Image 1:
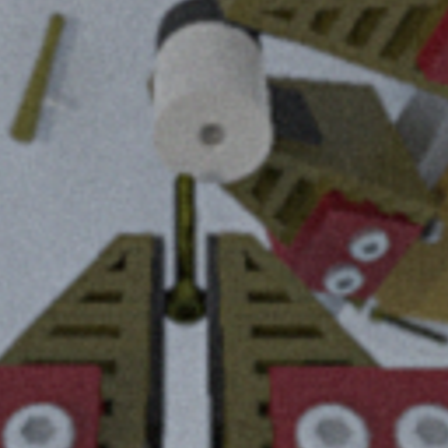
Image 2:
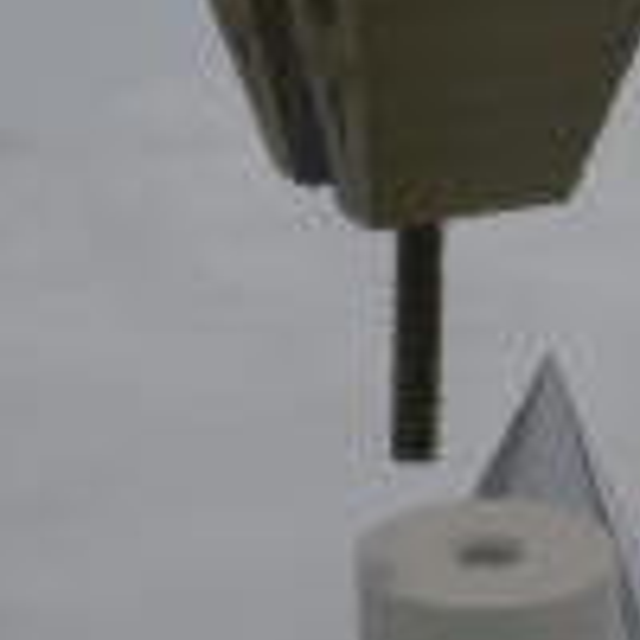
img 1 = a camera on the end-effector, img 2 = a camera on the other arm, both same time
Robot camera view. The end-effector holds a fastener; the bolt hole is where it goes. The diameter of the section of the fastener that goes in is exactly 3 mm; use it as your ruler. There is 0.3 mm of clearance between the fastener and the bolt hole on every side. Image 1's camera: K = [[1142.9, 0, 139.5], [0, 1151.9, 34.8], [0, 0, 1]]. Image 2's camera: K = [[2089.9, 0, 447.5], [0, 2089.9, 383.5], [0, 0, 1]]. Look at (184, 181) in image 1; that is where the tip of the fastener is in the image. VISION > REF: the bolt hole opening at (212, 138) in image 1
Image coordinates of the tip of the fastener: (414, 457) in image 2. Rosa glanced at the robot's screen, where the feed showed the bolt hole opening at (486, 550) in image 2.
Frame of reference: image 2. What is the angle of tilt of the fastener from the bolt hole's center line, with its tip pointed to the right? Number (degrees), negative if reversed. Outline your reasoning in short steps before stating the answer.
Tip at (414, 457)
10 mm back along its center line: (418, 292)
If it were straight, that would be at (410, 293)
The difference has a component of 8.1 px to the right
At about 17.67 px/mm, that's 8.1 / 17.67 = 0.5 mm
Its tail end leans asin(0.5 / 10) = 3° that way, so its tip points to the left
Answer: -3

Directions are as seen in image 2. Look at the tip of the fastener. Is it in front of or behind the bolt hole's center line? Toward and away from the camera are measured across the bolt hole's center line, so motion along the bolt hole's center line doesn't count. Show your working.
Image 2: tip at (414, 457), bolt hole at (486, 550)
Image 1: tip at (184, 181), bolt hole at (212, 138)
Let g be the gap along the axis, d the offset away from image 2's camera, and s the offset to the right in image 2
s ≈ -4.1 mm
In image 2 it looks 5.5 mm out along the axis: 0.91 g + 0.42 d + 0.01 s = 5.5
In image 1 it looks -3.7 mm across the axis (right is positive): -0.9 d + 0.43 s = -3.7
Solving: g = 5.1 mm, d = 2.2 mm
Answer: Behind

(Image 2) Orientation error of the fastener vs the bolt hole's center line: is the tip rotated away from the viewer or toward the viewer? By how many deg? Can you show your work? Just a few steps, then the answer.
If it were straight, the fastener would be seen about 68° from end-on
It's seen about 69° from end-on
Its tail end leans 69 - 68 = 1° away from the viewer, so its tip points toward the viewer
Answer: 1° toward
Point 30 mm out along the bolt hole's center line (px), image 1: (218, 311)
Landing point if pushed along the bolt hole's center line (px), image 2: (416, 536)
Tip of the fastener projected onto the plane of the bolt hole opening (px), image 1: (184, 155)

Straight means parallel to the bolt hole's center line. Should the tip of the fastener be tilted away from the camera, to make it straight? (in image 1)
No

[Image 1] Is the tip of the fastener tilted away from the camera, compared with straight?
Yes
